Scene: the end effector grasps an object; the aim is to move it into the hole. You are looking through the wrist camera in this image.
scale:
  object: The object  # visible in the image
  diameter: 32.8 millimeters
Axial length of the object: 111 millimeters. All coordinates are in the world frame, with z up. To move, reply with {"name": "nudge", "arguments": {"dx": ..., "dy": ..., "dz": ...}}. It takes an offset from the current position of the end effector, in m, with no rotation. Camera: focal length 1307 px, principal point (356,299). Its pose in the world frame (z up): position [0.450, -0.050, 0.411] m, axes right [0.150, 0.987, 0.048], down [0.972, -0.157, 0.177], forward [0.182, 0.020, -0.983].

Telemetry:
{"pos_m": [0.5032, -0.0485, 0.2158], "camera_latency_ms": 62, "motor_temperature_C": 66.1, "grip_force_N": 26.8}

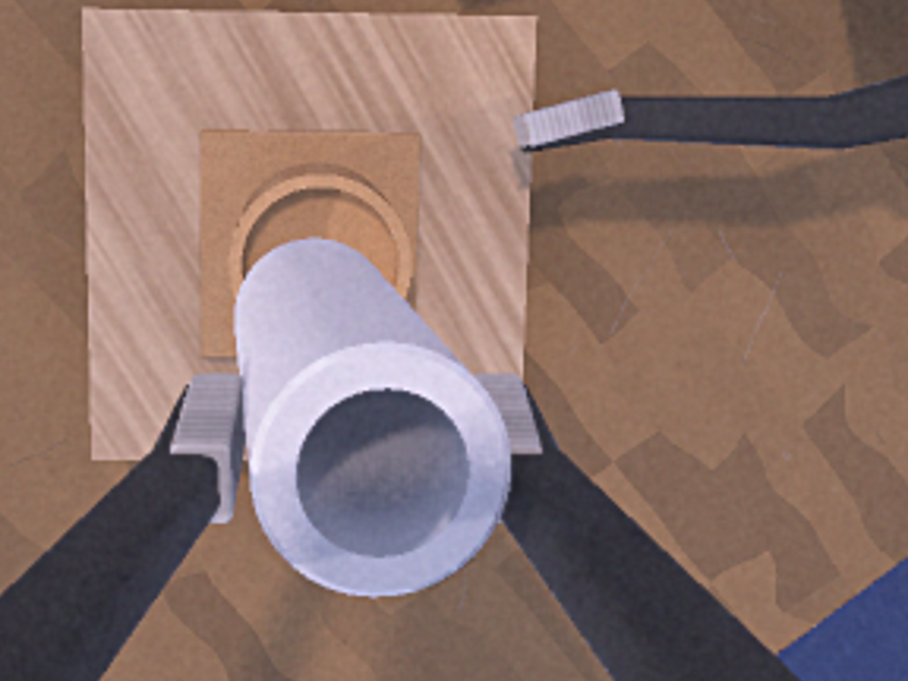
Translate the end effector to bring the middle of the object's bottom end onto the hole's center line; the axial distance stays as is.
{"name": "nudge", "arguments": {"dx": -0.0032, "dy": 0.0029, "dz": 0.0000}}
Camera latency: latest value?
62 ms
